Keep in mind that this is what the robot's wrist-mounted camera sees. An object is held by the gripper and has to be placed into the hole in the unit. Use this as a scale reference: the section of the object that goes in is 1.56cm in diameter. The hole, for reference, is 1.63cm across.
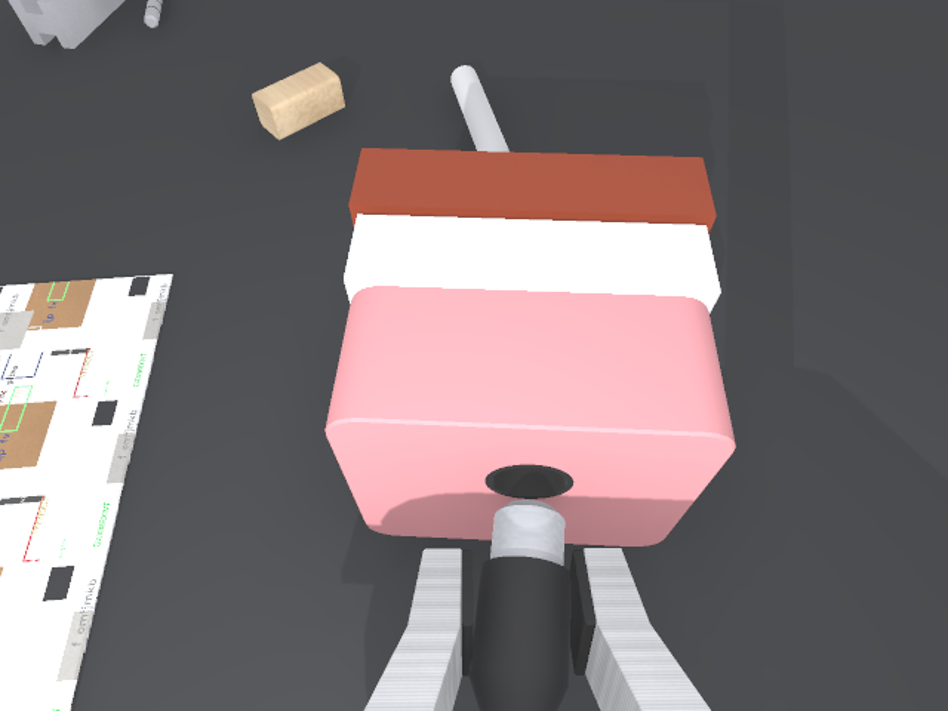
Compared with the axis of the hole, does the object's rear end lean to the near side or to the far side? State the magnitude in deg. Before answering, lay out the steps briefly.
If it were straight, the object would be seen about 70° from end-on
It's seen about 67° from end-on
Its rear end leans 70 - 67 = 3° to the near side, so its tip points to the far side
=> 3° to the near side

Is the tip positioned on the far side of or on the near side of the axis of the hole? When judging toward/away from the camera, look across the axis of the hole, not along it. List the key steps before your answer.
Tip at (530, 509), hole at (529, 482)
Gap along the axis ≈ 2.8 mm
Pushed straight in, it lands at (530, 497)
Its miss has a component of 15.4 px to the far side
Scale that way ≈ 1.71 px/mm
Offset = 15.4 / 1.71 = 9.0 mm
=> far side

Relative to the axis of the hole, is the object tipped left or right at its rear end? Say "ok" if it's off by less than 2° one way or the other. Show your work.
Tip at (530, 509)
30 mm back along its center line: (520, 654)
If it were straight, that would be at (530, 656)
The difference has a component of 9.8 px left
At about 5.1 px/mm, that's 9.8 / 5.1 = 1.9 mm
Its rear end leans asin(1.9 / 30) = 4° that way, so its tip points right
=> left

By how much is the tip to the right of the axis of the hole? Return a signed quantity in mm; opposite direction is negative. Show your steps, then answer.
Tip at (530, 509), hole at (529, 482)
Gap along the axis ≈ 2.8 mm
Pushed straight in, it lands at (530, 497)
Its miss has a component of 1.1 px right
Scale that way ≈ 4.54 px/mm
Offset = 1.1 / 4.54 = 0.2 mm
=> 0.2

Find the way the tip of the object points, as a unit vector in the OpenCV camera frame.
[0.12, -0.79, 0.60]

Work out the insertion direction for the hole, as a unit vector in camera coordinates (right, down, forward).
[0.05, -0.83, 0.55]

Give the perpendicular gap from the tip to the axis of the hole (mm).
9.0
